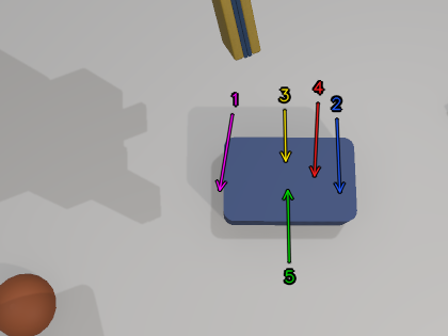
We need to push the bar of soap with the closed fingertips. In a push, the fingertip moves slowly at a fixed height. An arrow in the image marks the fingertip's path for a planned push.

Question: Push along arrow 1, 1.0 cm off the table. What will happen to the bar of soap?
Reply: It slides, and turns counterclockwise by about 35° (seen from above).
